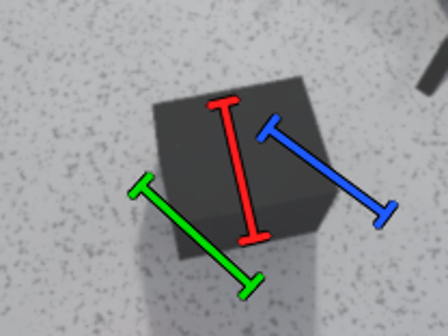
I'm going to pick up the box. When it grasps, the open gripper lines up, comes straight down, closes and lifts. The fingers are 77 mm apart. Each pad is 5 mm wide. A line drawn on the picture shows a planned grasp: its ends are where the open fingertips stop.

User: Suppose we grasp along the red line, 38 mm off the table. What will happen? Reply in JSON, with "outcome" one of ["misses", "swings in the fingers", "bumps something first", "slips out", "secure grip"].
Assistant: {"outcome": "secure grip"}
